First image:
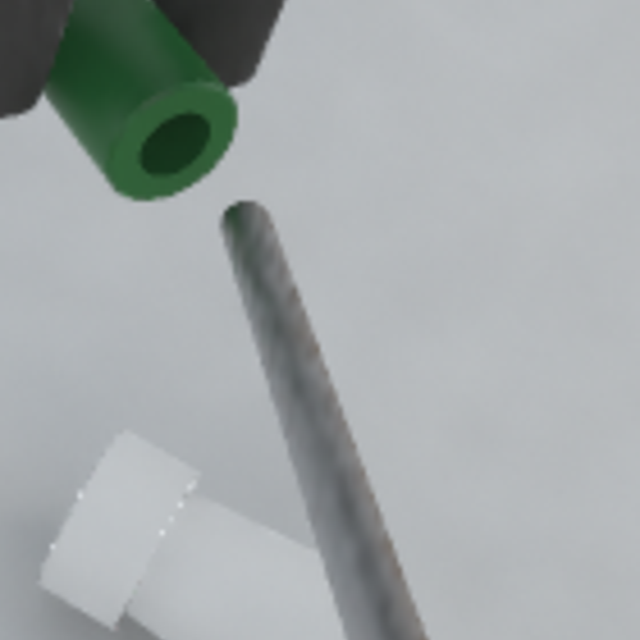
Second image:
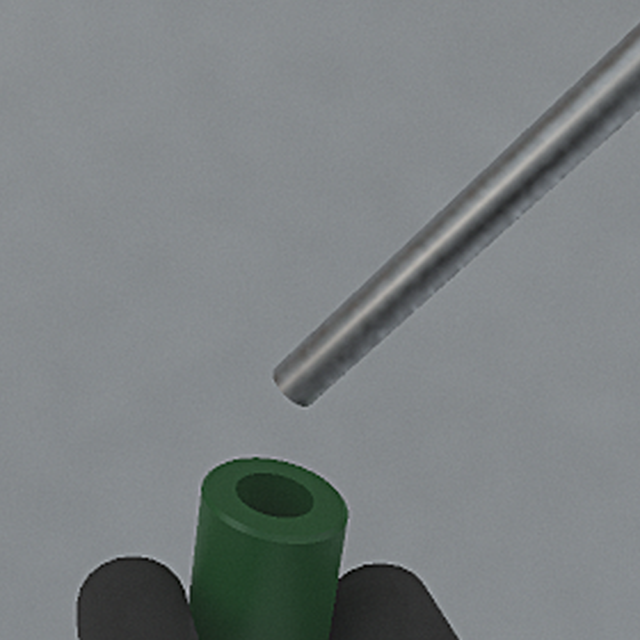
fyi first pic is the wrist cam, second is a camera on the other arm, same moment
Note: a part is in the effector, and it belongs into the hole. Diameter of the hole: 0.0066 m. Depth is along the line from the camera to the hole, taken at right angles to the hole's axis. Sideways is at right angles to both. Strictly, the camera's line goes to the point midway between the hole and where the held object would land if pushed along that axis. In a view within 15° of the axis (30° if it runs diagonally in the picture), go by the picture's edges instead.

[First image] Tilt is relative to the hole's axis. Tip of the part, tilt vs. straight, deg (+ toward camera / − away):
-32°
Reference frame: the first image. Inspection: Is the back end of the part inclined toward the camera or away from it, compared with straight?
The back end is inclined 32° toward the camera.
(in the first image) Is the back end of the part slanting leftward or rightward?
It slants leftward.
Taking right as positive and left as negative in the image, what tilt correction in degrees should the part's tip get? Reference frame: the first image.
-8°
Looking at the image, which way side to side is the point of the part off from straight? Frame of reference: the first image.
Right
